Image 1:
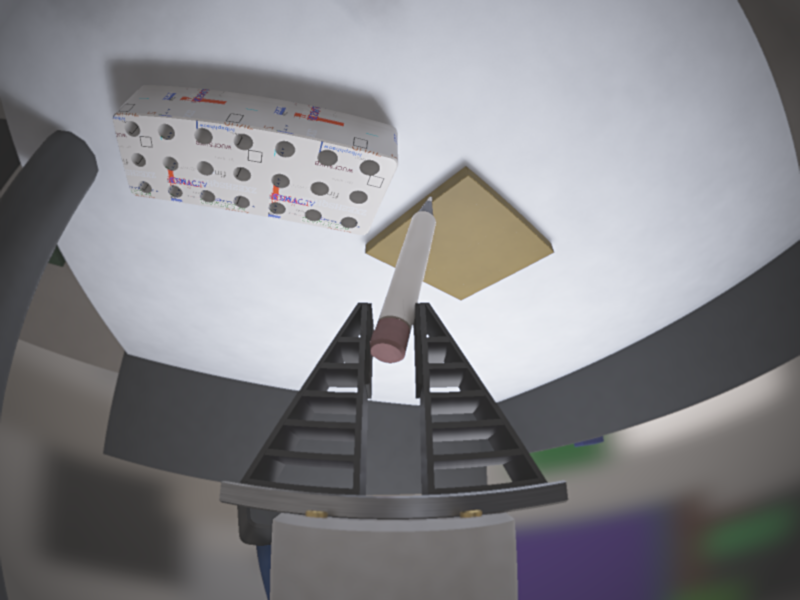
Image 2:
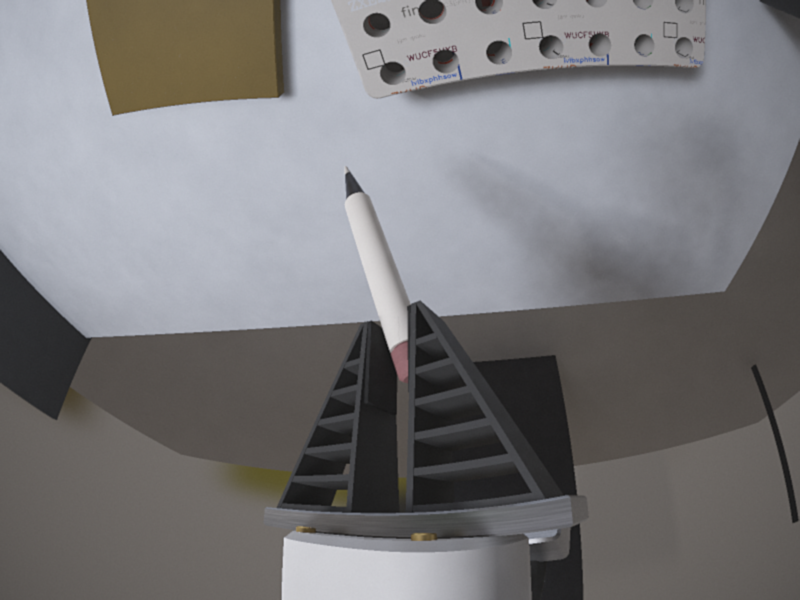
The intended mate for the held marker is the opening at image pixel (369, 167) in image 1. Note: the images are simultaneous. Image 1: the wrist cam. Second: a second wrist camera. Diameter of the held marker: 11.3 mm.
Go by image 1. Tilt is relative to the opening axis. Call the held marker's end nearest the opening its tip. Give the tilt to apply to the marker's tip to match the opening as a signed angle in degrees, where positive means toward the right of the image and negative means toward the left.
-11.7°
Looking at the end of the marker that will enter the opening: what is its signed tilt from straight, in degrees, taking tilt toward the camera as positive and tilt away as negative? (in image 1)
-17.5°
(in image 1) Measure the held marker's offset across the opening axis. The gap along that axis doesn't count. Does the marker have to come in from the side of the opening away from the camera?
No
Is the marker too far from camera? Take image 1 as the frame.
No
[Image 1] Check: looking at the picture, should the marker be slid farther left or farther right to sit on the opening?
Farther left
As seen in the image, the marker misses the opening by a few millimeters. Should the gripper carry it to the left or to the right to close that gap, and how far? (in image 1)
To the left, 35 mm
